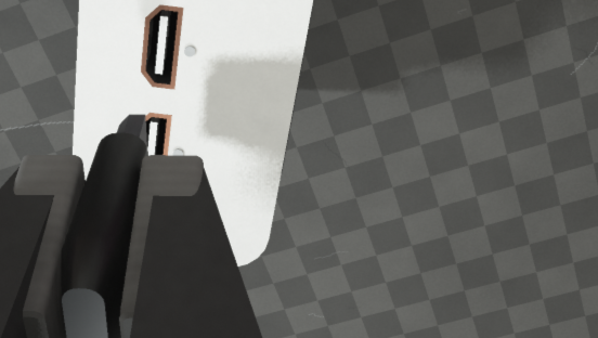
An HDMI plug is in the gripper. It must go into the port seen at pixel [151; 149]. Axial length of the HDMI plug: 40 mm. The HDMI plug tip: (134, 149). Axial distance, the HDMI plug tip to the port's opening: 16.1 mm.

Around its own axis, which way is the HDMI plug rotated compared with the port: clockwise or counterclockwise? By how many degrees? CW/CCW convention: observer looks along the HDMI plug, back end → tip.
counterclockwise, 7.0 degrees
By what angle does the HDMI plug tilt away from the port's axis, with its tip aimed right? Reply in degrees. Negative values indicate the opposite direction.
0.9
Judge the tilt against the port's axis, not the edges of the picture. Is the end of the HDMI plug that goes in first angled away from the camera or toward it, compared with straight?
toward
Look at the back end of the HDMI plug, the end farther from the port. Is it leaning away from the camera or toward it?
Away
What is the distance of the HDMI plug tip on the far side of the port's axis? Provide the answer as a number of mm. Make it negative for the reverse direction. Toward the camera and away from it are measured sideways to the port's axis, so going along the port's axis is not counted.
-8.9
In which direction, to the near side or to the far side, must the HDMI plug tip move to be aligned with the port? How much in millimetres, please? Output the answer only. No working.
far side, 8.9 mm
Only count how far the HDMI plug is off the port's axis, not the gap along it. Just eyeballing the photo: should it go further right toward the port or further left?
It should go further right.
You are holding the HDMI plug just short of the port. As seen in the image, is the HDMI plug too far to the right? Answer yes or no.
No
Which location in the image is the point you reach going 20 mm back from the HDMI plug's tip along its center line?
(113, 223)
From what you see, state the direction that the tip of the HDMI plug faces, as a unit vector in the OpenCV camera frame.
[0.07, -0.50, 0.86]
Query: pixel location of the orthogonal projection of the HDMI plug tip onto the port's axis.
(141, 195)
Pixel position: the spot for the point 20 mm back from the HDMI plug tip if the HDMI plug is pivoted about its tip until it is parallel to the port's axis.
(117, 216)
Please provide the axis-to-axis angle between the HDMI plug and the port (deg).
4.0 degrees
